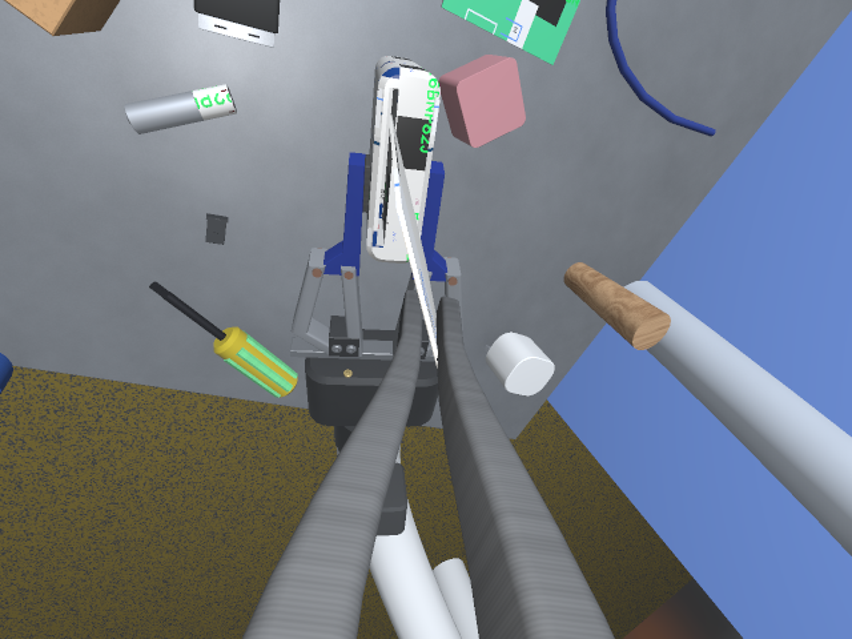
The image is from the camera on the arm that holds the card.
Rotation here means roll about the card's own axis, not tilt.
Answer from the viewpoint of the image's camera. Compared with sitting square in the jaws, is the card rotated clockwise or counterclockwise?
counterclockwise
